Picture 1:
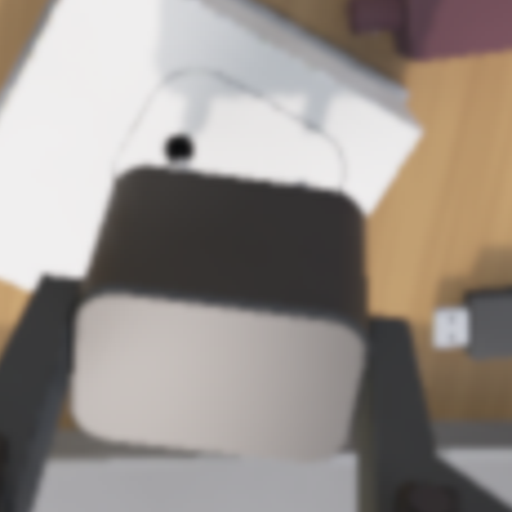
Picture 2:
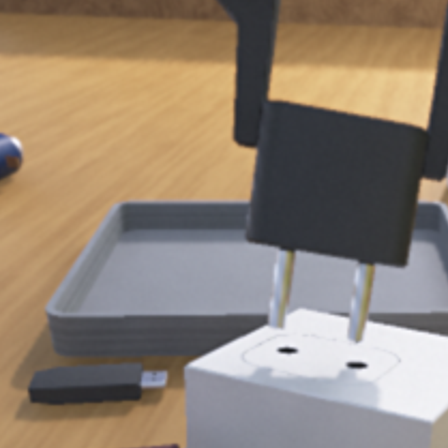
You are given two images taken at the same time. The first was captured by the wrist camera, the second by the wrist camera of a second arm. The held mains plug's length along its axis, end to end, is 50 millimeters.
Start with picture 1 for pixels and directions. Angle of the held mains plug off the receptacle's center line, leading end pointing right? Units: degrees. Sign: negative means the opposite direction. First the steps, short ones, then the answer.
Leading end at (242, 179)
30 mm back along its center line: (227, 290)
If it were straight, that would be at (253, 251)
The difference has a component of 32.0 px left
At about 7.2 px/mm, that's 32.0 / 7.2 = 4.4 mm
Its back end leans asin(4.4 / 30) = 8° that way, so its leading end points right
Answer: 8

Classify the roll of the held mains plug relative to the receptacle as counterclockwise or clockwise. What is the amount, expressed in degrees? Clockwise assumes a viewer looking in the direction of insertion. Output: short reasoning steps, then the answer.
Across its leading end, its midline runs from (170, 170) to (313, 189)
Matched to the receptacle, that would run from (178, 146) to (303, 212)
So it's rolled about 24° counterclockwise
Answer: Counterclockwise, 24°

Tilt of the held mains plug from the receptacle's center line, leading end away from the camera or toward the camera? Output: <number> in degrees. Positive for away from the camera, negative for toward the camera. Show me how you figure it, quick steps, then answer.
Leading end at (242, 179)
30 mm back along its center line: (227, 290)
If it were straight, that would be at (253, 251)
The difference has a component of 37.8 px away from the camera
At about 6.58 px/mm, that's 37.8 / 6.58 = 5.7 mm
Its back end leans asin(5.7 / 30) = 11° that way, so its leading end points toward the camera
Answer: -11
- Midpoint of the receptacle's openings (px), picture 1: (229, 175)
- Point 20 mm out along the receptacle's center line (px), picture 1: (235, 219)
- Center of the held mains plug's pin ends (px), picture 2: (315, 335)
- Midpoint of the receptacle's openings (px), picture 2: (321, 357)
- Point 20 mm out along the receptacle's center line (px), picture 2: (325, 277)
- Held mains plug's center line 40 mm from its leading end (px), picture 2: (340, 163)
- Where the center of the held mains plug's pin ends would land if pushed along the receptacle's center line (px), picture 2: (314, 359)
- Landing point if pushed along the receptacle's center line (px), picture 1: (240, 167)
